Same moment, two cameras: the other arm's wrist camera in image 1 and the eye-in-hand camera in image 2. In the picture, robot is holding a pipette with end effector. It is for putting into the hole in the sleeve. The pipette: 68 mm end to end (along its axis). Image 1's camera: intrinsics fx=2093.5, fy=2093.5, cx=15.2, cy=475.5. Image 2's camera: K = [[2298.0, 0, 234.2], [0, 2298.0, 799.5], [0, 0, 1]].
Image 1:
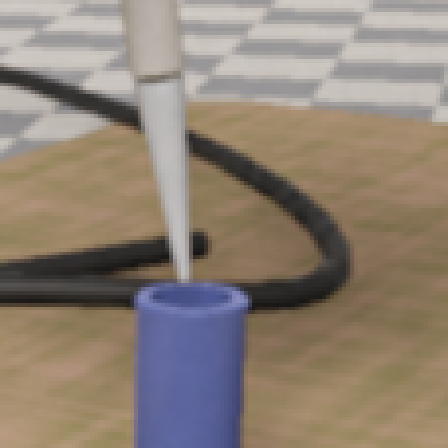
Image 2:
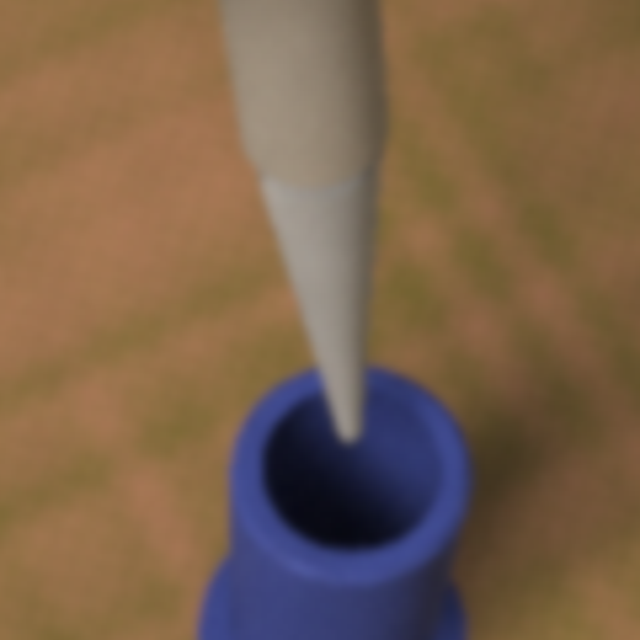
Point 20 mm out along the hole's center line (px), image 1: (196, 117)
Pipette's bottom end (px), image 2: (350, 430)
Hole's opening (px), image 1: (191, 296)
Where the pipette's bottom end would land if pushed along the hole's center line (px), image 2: (349, 443)
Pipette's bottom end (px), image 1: (184, 280)
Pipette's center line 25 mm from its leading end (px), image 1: (155, 56)
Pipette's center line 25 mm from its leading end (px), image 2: (312, 104)
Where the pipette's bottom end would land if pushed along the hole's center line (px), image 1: (183, 293)
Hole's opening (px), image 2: (351, 468)
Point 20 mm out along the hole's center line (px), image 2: (374, 270)
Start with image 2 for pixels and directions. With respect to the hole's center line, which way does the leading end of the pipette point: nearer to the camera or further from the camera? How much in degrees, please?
Nearer, 5°
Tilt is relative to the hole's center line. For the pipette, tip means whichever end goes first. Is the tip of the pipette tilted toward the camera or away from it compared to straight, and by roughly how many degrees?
Toward the camera, 5°
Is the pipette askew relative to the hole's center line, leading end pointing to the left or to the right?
Right
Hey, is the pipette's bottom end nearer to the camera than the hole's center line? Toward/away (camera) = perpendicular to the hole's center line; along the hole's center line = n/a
No
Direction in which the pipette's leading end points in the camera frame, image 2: [0.11, 0.38, 0.92]
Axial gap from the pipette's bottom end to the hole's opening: 1.5 mm
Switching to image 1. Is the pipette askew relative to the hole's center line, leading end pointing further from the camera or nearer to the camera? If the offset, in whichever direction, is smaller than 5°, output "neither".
neither
